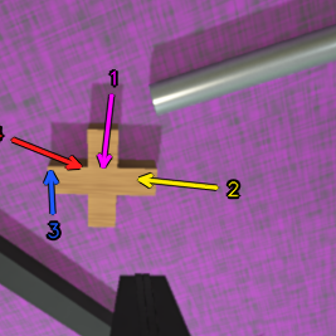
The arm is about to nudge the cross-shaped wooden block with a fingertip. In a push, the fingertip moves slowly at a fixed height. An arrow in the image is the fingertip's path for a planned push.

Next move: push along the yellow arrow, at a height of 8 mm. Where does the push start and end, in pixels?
From (216, 187) to (140, 179)

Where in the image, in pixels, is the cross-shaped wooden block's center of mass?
(102, 176)

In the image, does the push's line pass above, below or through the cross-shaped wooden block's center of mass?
Through it

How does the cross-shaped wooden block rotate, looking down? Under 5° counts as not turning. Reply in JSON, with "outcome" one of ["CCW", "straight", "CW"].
{"outcome": "straight"}
